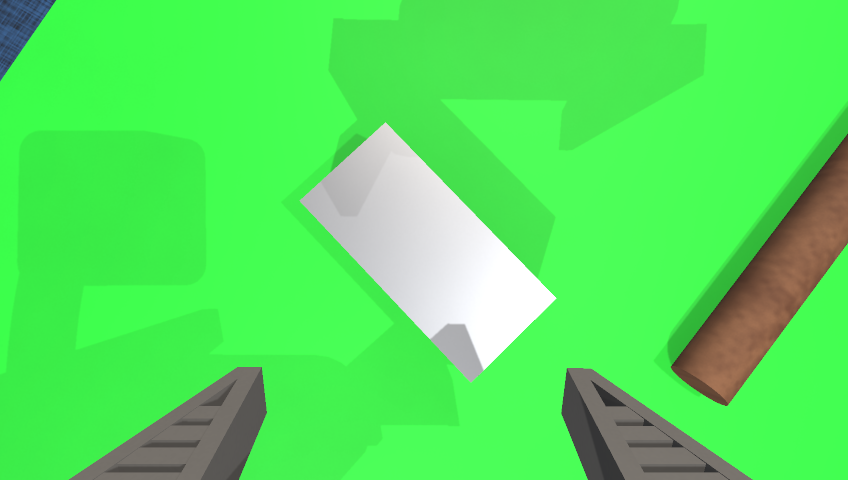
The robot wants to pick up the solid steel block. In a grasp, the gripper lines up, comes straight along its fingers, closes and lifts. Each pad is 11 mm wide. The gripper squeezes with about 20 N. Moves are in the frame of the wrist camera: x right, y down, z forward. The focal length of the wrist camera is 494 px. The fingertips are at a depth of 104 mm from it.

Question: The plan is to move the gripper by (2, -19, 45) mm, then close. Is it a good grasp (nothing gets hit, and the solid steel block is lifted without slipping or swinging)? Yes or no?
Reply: No

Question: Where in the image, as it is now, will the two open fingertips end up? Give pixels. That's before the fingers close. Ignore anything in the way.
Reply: (320, 282) and (529, 283)
